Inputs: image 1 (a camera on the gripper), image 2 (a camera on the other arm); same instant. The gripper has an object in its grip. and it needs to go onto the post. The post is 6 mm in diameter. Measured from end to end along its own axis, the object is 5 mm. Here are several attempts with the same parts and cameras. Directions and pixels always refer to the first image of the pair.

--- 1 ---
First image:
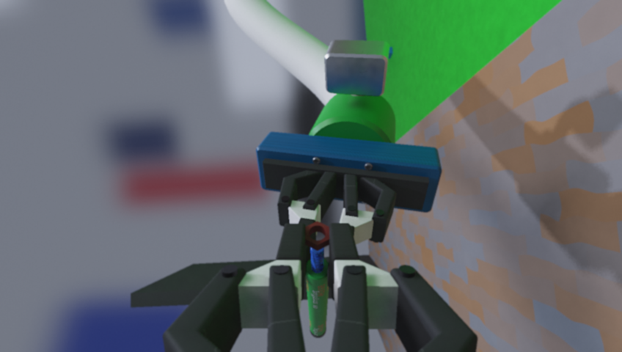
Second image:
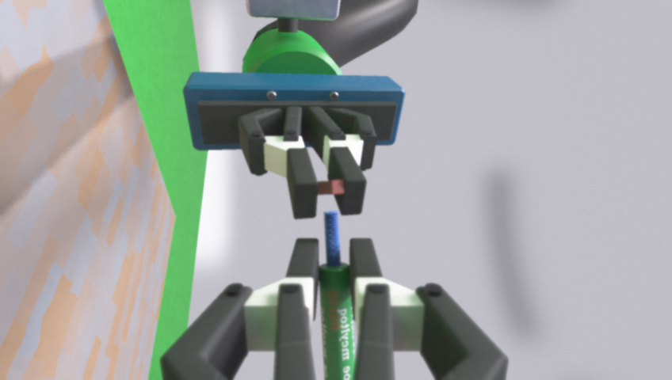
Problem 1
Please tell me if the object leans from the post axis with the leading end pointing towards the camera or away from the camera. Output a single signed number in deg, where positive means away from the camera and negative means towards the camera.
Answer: 0

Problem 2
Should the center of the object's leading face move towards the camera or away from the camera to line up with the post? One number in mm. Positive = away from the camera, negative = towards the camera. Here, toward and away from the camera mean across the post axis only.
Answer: 0.0

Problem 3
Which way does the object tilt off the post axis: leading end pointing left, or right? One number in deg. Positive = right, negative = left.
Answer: 0
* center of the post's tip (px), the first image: [317, 246]

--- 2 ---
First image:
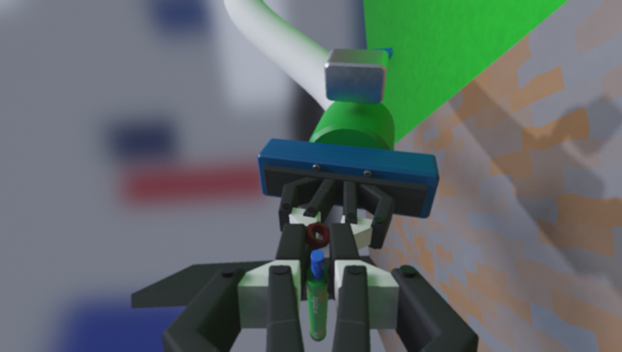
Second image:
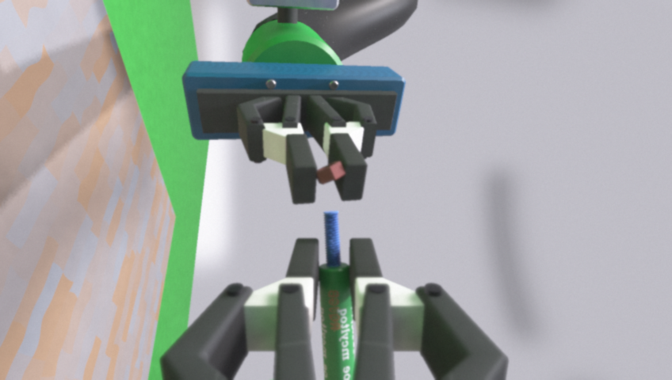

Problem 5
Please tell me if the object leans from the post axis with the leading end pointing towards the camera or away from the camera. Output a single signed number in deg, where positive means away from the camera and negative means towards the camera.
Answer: -5

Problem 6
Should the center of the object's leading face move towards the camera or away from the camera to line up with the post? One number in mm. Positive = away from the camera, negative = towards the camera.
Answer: -1.1

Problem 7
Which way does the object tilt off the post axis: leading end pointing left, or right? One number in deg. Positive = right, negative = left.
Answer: -22
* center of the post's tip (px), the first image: [317, 255]

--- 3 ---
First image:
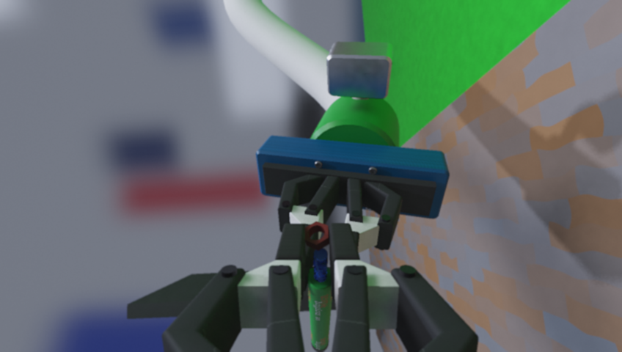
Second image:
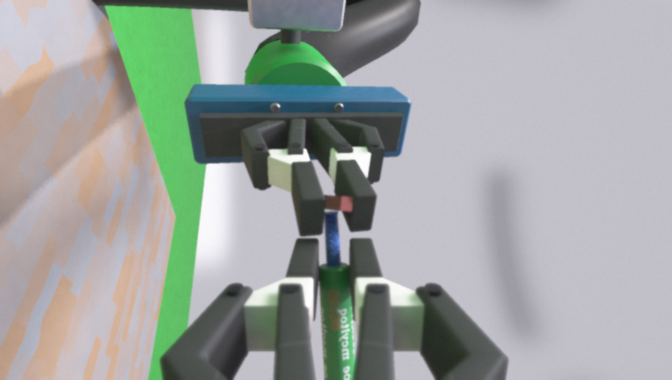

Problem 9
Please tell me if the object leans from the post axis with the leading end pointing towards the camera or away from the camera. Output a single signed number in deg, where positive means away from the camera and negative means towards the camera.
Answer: 1

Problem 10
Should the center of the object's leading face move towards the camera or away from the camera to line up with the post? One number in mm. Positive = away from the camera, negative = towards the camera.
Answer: -6.2

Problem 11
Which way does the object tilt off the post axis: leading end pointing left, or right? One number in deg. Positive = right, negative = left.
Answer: 9
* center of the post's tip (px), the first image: [320, 253]

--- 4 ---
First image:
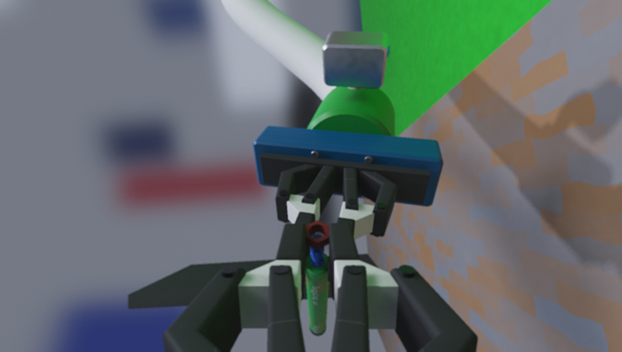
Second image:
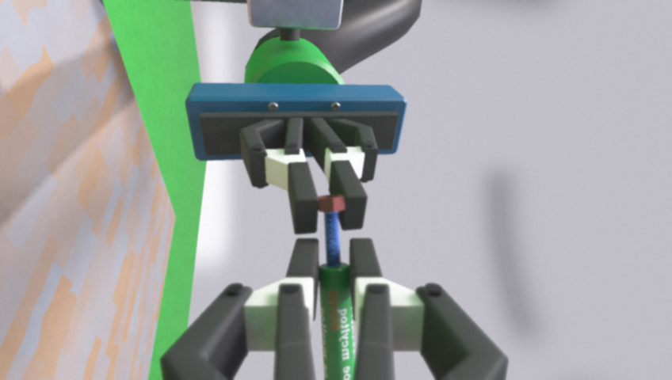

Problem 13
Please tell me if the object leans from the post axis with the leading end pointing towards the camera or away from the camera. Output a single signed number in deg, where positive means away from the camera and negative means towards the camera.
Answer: -6

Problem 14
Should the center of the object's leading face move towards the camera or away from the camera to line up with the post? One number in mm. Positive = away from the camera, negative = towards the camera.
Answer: -0.3

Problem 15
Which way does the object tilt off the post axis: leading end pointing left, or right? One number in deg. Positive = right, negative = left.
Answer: -1
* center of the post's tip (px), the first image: [317, 240]

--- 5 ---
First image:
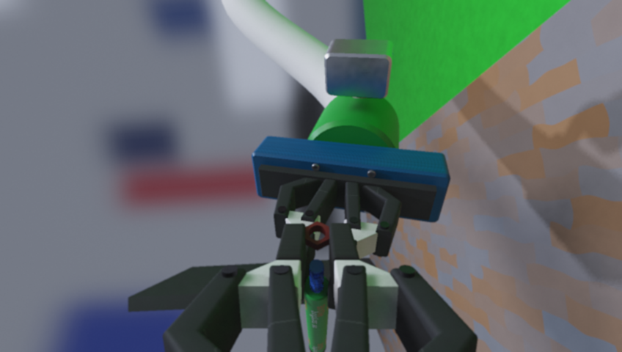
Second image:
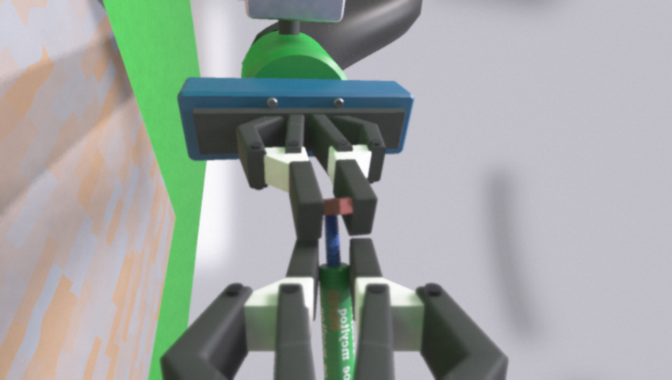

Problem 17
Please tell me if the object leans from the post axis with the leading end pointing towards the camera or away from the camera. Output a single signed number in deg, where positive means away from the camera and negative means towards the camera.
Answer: -1

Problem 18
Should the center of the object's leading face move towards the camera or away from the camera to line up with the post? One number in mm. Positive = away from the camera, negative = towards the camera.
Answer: -11.6

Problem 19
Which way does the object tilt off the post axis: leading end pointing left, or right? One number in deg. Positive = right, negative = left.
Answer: 0
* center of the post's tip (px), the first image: [316, 265]
